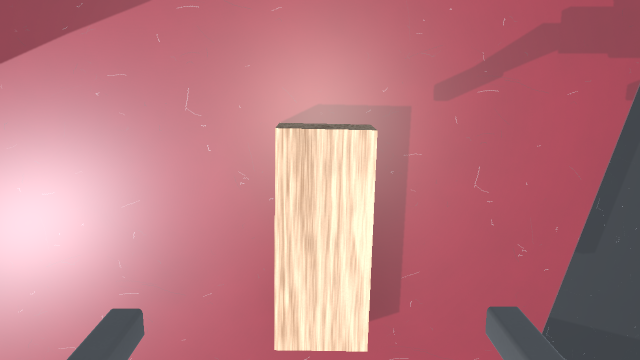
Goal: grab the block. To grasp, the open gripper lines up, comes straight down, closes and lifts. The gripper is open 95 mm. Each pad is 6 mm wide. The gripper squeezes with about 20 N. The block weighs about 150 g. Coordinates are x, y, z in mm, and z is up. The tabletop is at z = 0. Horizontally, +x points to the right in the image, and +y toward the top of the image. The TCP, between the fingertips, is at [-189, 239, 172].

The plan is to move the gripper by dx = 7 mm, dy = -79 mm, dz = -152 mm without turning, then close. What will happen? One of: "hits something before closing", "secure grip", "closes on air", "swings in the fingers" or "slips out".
secure grip

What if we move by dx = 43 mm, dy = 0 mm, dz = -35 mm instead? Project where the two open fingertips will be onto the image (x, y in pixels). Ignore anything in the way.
[301, 272] and [572, 271]

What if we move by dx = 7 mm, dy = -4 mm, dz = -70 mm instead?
[219, 249] and [445, 249]

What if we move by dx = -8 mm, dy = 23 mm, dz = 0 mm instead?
[108, 242] and [462, 241]

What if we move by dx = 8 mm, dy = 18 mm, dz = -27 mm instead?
[192, 231] and [484, 230]
